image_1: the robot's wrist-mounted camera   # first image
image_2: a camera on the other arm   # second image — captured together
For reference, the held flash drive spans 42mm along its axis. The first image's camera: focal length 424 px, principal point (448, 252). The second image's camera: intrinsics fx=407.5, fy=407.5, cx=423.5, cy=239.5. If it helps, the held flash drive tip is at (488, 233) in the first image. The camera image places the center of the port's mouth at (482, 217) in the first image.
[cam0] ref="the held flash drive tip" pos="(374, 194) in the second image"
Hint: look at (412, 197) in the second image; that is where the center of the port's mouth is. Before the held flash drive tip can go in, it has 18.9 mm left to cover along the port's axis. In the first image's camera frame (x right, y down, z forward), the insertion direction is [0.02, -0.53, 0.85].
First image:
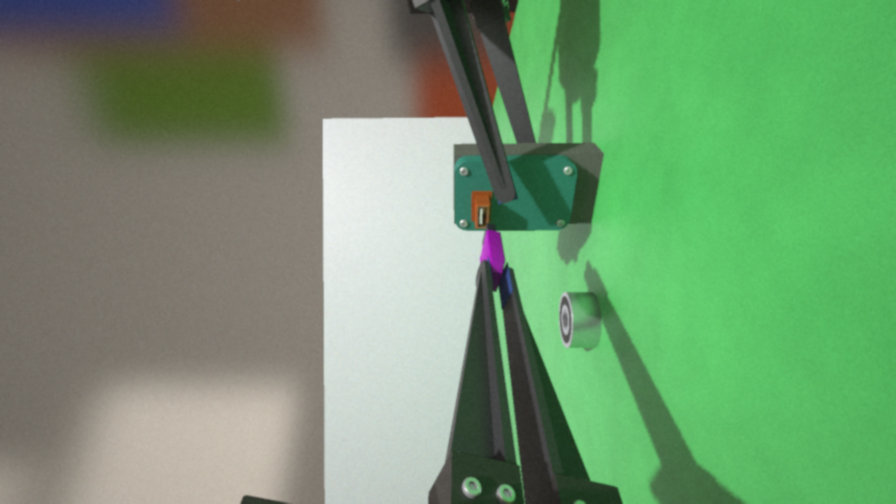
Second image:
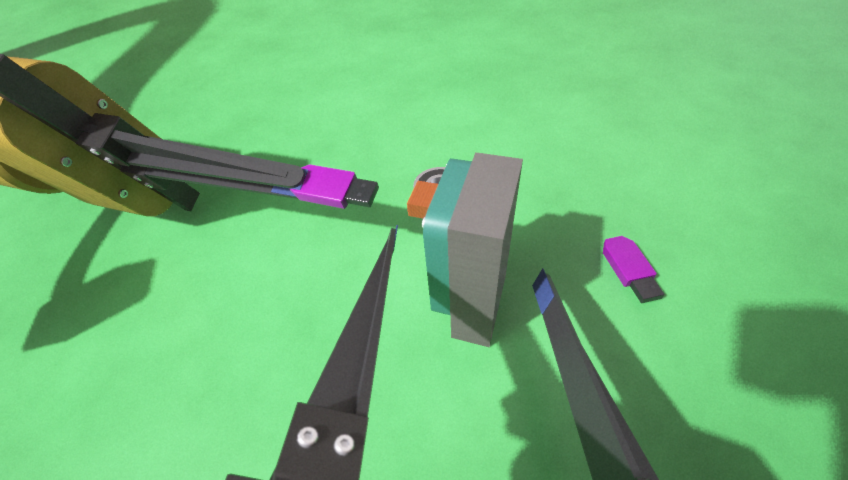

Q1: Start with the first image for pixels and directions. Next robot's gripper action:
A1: Turn the held flash drive 11° anticlockwise, as seen from its back end. Shift the held flash drive 2.1 mm to the left. Then guide it straight in.
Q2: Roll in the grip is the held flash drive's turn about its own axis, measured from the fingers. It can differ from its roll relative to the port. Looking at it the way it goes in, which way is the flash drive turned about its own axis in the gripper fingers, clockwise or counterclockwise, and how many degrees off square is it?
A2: 8° counterclockwise
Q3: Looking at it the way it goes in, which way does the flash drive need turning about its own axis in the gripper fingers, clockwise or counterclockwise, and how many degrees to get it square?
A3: 8° clockwise
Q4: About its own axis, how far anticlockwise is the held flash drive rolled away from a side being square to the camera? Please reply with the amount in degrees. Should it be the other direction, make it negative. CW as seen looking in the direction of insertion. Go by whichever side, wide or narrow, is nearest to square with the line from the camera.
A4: -19
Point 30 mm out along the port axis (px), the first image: (485, 244)
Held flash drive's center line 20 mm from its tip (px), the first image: (491, 254)
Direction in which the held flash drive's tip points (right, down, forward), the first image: [0.02, -0.53, 0.85]
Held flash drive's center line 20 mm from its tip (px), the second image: (335, 187)
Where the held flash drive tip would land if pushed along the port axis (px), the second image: (412, 201)
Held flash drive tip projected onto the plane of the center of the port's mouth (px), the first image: (486, 216)
